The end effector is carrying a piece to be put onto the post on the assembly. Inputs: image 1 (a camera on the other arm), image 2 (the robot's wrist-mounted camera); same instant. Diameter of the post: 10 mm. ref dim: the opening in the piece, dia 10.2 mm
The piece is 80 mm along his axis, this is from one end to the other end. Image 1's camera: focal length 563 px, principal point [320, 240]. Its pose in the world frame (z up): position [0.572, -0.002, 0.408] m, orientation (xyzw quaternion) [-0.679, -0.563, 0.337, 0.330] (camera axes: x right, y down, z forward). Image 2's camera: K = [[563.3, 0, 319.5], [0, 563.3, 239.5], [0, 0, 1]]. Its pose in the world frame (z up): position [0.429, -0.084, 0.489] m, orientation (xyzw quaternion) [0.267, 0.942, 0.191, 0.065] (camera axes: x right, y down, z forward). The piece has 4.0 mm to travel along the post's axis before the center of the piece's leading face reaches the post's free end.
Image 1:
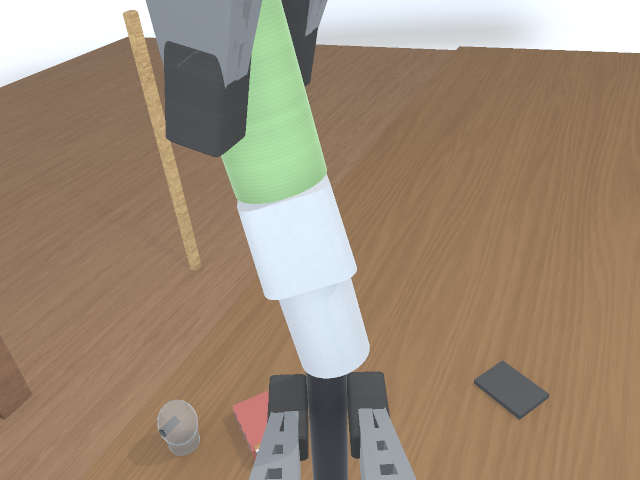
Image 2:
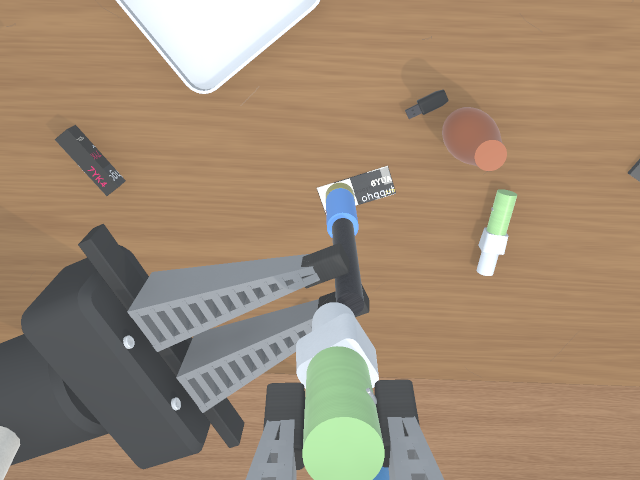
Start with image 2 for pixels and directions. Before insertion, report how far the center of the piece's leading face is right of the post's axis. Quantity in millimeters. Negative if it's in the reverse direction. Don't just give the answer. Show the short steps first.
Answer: Leading end at [333, 322], post at [350, 304]
Gap along the axis ≈ 4.0 mm
Pushed straight on, it lands at [333, 316]
Its miss has a component of 17.4 px left
Scale that way ≈ 2.8 px/mm
Offset = 17.4 / 2.8 = 6.2 mm
Answer: -6.2
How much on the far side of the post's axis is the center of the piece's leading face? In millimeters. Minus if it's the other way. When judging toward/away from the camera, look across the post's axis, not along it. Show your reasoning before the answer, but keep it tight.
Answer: Image 2: leading end at [333, 322], post at [350, 304]
Image 1: leading end at [335, 354], post at [325, 344]
Let g be the gap along the axis, d the offset away from image 2's camera, and s the offset to the right in image 2
s ≈ -6.2 mm
In image 2 it looks 5.9 mm out along the axis: 0.54 g + 0.84 d + 0.02 s = 5.9
In image 1 it looks -2.3 mm out along the axis: 0.72 g - 0.24 d + 0.65 s = -2.3
Solving: g = 3.9 mm, d = 4.6 mm
Answer: +4.6
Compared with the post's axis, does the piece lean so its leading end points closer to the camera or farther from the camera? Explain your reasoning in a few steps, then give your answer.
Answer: If it were straight, the piece would be seen about 34° from end-on
It's seen about 20° from end-on
Its back end leans 34 - 20 = 14° closer to the camera, so its leading end points farther from the camera
Answer: Farther
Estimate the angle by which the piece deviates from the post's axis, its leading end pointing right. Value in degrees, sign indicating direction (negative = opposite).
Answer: -1
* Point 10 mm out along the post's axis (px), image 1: [324, 311]
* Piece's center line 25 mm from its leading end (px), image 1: [305, 258]
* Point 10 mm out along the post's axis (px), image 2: [351, 320]
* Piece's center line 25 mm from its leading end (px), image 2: [336, 351]
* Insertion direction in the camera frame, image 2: [0.00, -0.44, 0.90]
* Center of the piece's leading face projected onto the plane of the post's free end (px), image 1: [335, 367]
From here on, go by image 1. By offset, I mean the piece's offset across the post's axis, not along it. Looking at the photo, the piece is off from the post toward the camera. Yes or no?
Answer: Yes
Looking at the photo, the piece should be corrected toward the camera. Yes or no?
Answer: No
